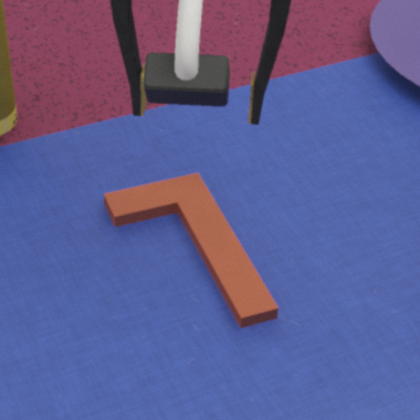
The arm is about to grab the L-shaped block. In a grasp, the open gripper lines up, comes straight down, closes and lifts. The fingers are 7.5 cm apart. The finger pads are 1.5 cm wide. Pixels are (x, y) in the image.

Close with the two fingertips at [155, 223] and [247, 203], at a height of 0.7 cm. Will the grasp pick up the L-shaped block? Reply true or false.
true
